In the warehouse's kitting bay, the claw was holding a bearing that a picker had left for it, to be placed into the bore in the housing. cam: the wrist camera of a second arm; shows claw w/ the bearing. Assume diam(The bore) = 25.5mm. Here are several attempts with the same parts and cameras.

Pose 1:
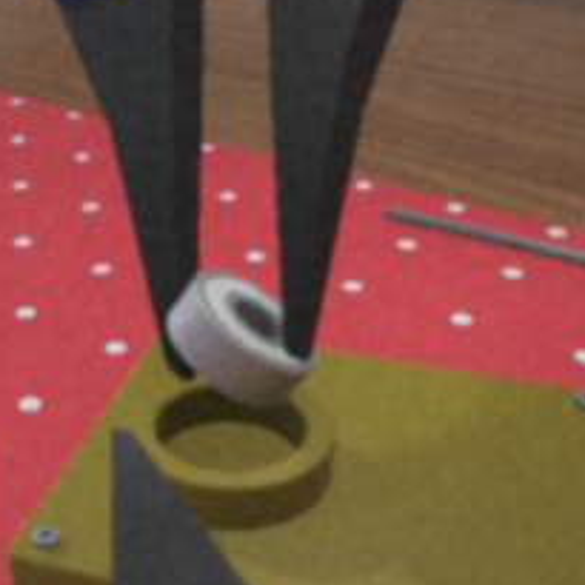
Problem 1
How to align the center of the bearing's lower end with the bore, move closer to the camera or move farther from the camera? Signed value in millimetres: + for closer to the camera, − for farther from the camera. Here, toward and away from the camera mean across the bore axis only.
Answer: 10
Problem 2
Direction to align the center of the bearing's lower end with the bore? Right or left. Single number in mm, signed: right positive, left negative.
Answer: 1
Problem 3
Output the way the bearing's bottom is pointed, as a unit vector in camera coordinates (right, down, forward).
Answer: [-0.51, 0.66, 0.55]

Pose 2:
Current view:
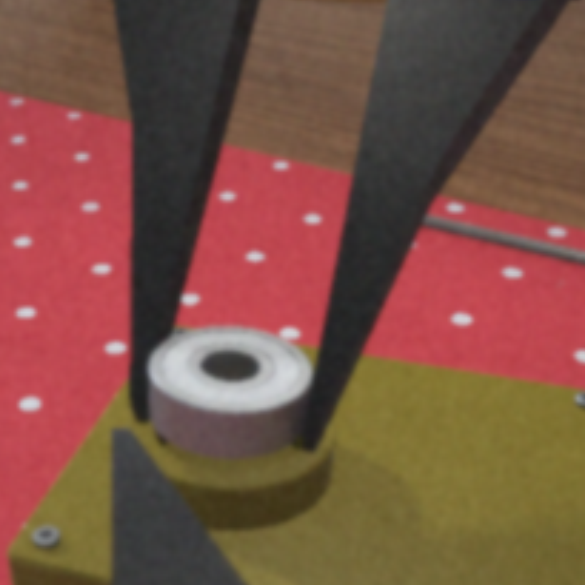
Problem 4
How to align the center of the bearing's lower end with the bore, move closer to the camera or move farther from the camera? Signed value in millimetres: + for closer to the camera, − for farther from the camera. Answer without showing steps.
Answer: -8
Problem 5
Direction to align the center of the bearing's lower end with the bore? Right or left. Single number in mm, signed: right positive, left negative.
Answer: 0
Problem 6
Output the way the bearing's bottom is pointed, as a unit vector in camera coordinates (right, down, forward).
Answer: [0.01, 0.81, 0.59]

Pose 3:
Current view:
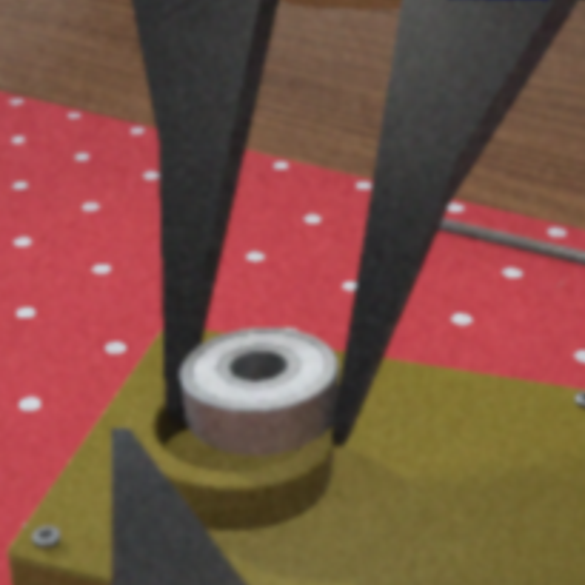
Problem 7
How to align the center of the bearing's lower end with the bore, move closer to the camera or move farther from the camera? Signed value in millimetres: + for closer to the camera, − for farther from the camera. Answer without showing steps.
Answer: -1
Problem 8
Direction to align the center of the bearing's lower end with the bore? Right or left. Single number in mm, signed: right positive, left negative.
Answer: -5
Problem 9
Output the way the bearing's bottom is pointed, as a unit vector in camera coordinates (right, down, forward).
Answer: [0.14, 0.81, 0.57]

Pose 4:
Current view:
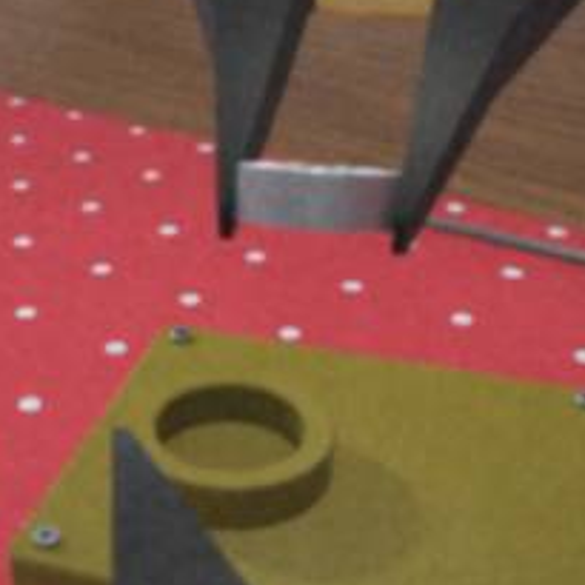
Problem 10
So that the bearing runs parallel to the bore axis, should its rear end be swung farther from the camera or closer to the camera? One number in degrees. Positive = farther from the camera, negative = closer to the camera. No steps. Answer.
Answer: -20
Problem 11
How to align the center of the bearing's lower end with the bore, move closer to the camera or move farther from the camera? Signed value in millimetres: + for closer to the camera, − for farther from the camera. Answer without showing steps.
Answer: 11
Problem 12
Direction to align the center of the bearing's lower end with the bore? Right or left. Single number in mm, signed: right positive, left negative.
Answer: -12
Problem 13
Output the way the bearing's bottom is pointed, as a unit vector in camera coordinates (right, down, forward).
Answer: [-0.06, 0.96, 0.29]

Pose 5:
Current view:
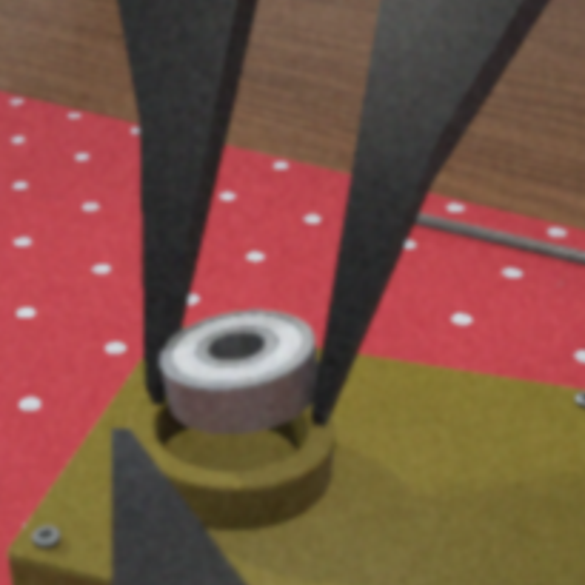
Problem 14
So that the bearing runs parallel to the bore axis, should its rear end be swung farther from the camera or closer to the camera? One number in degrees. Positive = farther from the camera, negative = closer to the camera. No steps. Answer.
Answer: -2
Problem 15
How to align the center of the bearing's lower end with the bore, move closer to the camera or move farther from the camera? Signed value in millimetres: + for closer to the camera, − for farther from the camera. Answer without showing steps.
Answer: 0
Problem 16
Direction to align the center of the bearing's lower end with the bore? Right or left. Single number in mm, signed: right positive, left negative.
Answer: -2
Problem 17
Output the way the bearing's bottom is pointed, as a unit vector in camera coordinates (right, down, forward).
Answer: [0.20, 0.82, 0.53]

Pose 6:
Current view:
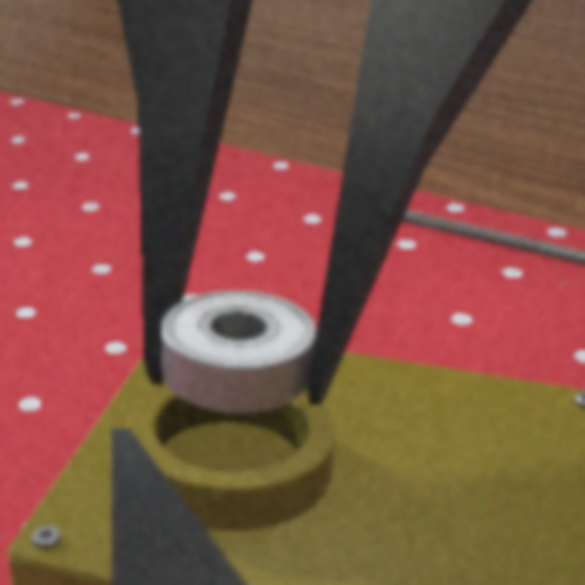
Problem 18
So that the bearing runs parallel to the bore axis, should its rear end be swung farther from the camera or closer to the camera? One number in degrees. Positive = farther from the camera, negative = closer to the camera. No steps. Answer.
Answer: 0
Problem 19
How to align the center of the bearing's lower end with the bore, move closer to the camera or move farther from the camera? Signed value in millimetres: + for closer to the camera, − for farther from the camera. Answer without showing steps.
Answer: 5
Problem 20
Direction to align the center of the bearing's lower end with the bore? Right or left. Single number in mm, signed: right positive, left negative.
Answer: -1
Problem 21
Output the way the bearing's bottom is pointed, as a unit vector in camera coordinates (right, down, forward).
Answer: [0.03, 0.81, 0.59]

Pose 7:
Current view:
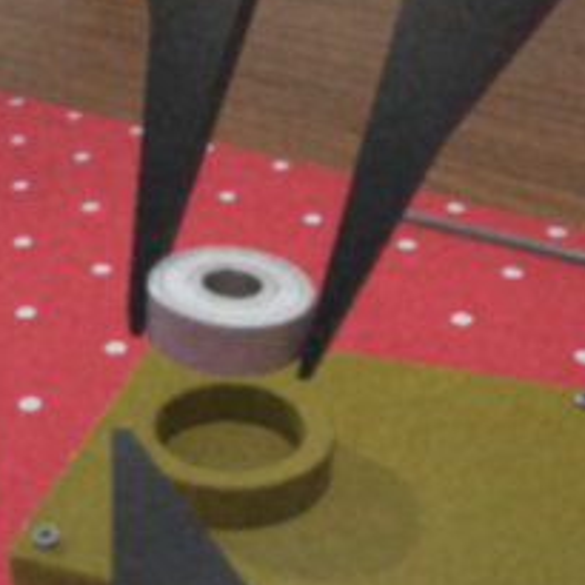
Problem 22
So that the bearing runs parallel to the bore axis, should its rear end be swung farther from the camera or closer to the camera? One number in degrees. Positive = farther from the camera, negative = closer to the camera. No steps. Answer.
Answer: 1
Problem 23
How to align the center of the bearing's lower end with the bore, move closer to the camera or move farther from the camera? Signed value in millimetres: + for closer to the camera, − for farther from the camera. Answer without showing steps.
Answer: -3
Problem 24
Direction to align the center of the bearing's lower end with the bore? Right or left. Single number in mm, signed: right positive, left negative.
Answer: 1
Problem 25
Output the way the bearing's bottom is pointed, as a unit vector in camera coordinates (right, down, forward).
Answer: [-0.04, 0.80, 0.60]

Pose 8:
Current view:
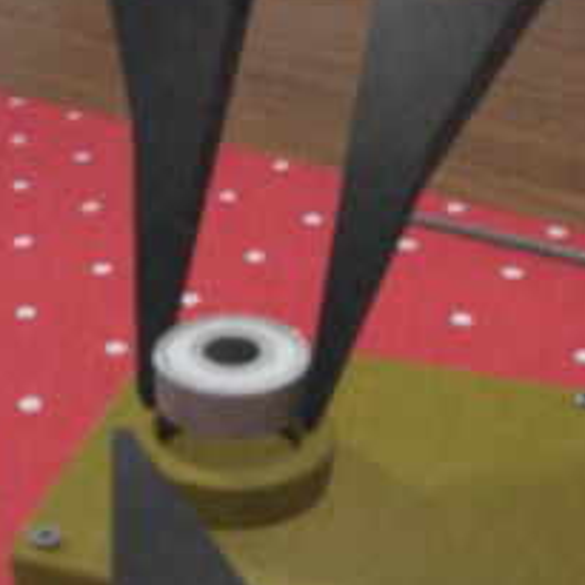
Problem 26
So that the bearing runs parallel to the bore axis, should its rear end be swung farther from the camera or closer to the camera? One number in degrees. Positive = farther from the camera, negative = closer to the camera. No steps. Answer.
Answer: 0
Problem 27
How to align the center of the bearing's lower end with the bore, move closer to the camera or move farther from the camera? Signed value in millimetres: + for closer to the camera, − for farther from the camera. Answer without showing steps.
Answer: 0
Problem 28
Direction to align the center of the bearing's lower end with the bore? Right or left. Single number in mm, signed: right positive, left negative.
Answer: 0
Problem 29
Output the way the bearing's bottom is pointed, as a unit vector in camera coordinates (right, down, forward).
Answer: [0.05, 0.81, 0.58]
